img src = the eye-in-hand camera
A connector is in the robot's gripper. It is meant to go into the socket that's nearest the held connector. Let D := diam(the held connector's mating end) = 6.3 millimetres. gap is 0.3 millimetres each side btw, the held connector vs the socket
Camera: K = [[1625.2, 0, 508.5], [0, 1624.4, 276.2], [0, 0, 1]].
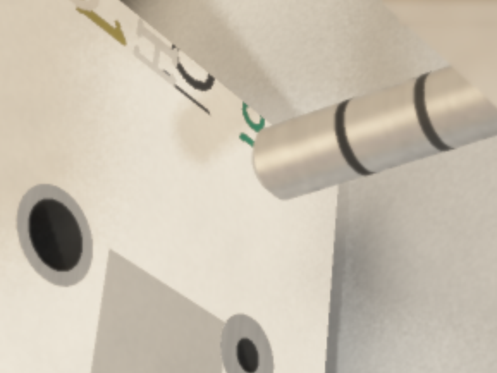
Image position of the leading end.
[267, 166]

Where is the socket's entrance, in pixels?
[55, 235]

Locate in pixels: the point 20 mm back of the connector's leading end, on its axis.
[472, 100]

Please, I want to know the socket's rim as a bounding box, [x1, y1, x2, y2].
[27, 198, 82, 272]

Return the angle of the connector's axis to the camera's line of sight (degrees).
57°

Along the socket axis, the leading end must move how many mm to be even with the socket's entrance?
24 mm

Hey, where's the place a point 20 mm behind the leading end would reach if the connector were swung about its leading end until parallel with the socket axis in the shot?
[472, 100]

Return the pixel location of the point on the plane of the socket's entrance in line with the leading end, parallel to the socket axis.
[56, 234]

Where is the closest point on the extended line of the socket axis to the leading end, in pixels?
[267, 167]
